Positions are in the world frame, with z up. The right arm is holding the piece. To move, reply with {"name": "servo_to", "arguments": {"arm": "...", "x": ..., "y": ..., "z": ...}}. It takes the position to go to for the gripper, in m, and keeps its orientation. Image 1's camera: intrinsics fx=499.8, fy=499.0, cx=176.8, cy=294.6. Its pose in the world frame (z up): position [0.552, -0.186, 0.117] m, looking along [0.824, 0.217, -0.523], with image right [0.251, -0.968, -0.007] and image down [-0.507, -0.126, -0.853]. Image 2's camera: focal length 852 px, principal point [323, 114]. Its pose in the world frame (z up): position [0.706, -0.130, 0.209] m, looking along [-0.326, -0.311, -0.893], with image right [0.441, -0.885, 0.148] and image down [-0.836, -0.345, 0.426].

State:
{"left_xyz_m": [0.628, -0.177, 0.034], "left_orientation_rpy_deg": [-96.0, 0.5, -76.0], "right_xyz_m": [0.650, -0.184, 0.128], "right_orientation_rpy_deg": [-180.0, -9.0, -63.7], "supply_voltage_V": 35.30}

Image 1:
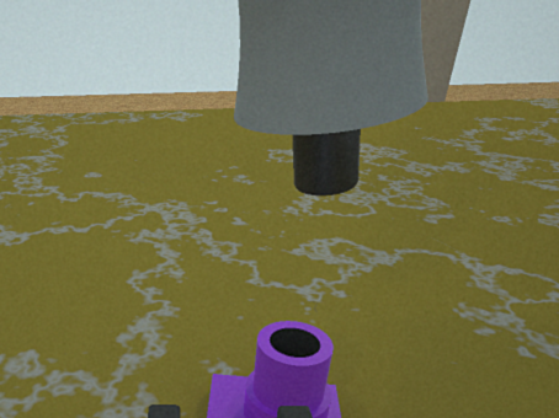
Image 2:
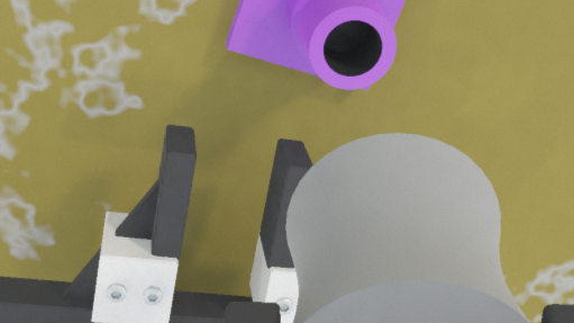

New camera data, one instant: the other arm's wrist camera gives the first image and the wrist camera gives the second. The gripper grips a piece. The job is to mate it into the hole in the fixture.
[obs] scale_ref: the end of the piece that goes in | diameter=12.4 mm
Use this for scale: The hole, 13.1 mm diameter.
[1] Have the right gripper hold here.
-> {"name": "servo_to", "arguments": {"arm": "right", "x": 0.650, "y": -0.184, "z": 0.128}}
